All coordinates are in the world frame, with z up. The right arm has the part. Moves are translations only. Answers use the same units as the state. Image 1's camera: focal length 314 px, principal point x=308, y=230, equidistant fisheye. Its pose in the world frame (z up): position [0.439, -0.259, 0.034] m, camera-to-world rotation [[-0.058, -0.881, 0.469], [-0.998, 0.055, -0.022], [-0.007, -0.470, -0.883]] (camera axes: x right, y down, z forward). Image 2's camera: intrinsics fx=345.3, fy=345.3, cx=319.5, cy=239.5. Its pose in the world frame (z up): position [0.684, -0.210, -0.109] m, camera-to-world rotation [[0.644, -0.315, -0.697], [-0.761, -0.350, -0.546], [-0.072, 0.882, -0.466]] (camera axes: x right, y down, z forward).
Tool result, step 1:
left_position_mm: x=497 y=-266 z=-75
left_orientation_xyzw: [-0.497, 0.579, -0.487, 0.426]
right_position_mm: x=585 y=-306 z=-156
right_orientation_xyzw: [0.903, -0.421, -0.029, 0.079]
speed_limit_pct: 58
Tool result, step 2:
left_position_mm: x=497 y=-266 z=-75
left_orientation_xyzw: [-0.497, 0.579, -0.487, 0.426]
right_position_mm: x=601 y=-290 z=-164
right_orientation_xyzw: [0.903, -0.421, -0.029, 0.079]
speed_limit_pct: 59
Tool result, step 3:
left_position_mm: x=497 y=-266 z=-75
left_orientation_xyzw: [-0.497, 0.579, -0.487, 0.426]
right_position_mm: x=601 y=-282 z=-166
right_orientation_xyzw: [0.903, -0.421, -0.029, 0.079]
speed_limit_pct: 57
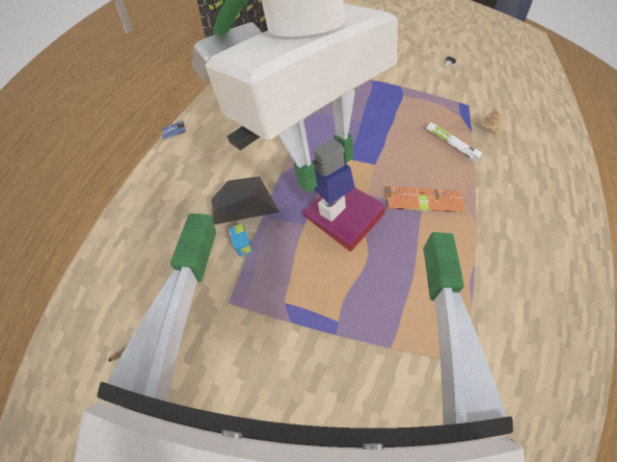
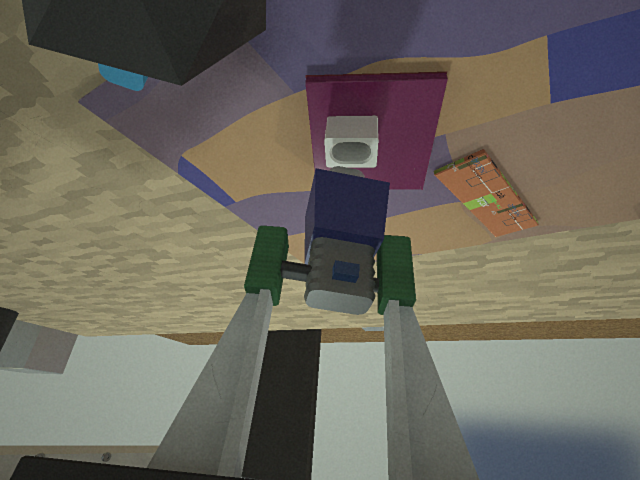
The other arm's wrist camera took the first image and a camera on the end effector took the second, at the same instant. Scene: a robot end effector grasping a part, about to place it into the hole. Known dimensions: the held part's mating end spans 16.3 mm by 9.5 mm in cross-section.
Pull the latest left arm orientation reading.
[-0.497, 0.579, -0.487, 0.426]
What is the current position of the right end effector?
x=601 y=-282 z=-166
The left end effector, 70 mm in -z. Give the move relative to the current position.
x=0 y=0 z=-70
